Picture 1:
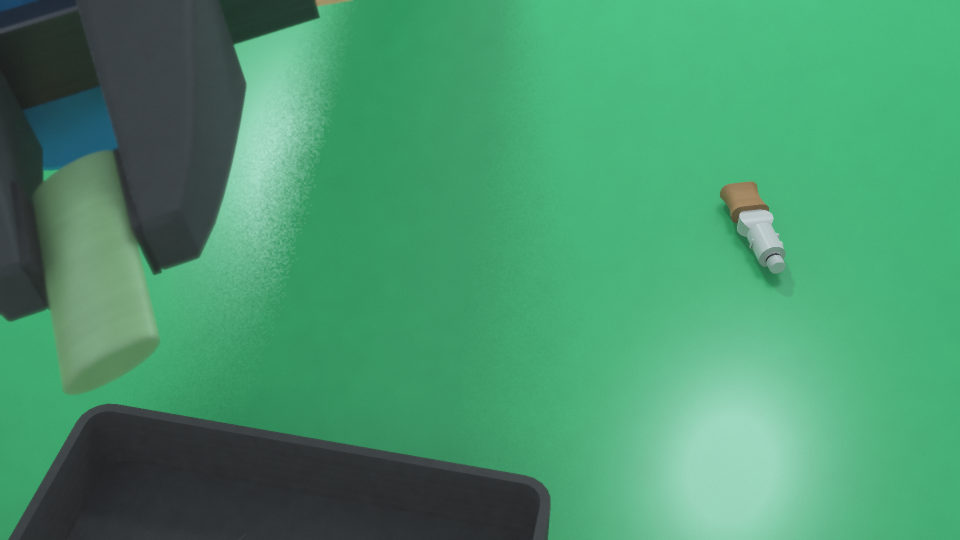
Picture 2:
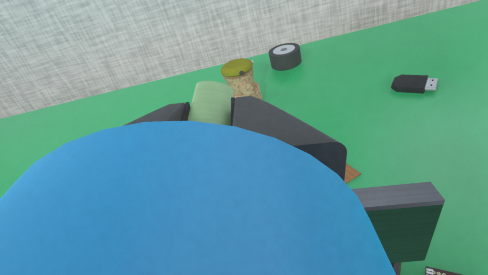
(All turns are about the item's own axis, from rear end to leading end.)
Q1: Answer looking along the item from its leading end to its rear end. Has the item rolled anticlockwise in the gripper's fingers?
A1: Yes
